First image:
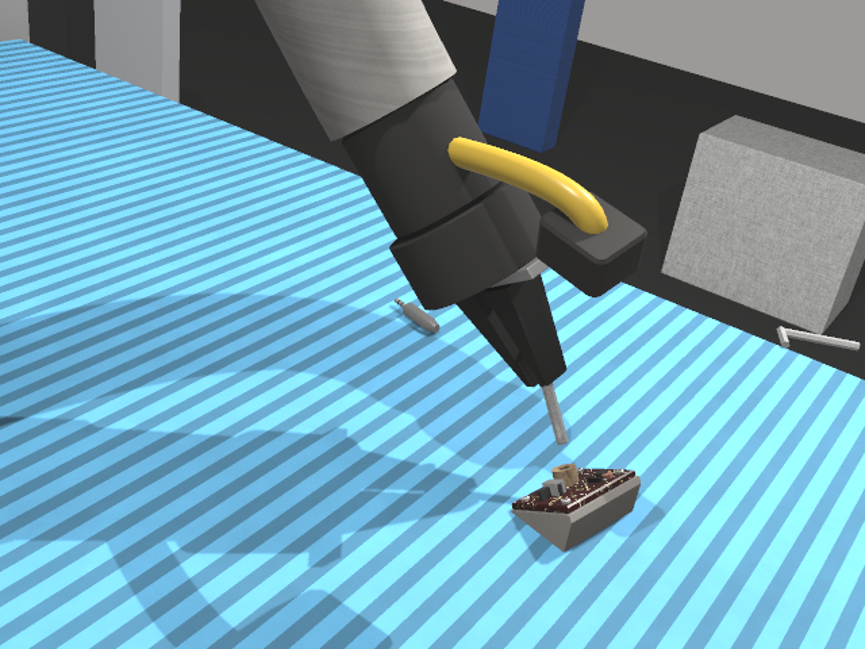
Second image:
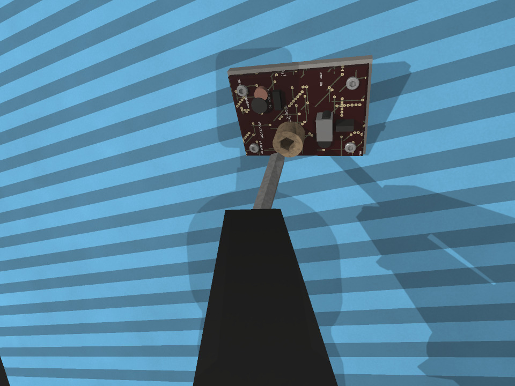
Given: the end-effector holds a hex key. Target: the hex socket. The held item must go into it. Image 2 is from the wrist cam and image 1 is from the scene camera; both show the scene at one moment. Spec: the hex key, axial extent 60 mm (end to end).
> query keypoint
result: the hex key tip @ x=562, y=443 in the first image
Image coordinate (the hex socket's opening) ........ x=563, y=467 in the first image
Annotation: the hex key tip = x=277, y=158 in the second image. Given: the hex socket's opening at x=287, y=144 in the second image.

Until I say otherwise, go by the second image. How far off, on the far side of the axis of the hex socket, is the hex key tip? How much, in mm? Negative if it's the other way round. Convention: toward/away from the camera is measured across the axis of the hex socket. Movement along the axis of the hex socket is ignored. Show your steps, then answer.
The second image: leading end at x=277, y=158, hex socket at x=287, y=144
The first image: leading end at x=562, y=443, hex socket at x=563, y=467
Let g be the gap along the axis, d the offset away from the second image's camera, and s the offset to the right in the second image
s ≈ -2.2 mm
In the second image it looks 5.9 mm out along the axis: 0.57 g + 0.82 d + 0.01 s = 5.9
In the first image it looks 12.5 mm out along the axis: 0.97 g + 0.24 d - 0.1 s = 12.5
Solving: g = 13.1 mm, d = -1.9 mm
=> -1.9
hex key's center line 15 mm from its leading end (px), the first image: x=555, y=416
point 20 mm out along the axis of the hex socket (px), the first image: x=554, y=431
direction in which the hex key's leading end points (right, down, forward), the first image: [0.27, 0.96, 0.06]
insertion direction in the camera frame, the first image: [0.24, 0.97, 0.09]
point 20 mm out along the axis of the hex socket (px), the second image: x=278, y=174
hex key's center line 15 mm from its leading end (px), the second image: x=269, y=184
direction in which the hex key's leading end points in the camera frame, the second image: [0.24, -0.69, 0.68]
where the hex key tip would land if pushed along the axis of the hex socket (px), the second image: x=283, y=139
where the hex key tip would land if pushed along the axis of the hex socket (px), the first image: x=568, y=466
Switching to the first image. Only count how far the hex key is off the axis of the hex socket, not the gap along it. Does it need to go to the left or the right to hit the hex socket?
left
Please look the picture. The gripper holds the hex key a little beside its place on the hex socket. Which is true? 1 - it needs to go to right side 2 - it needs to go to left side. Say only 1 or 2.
2
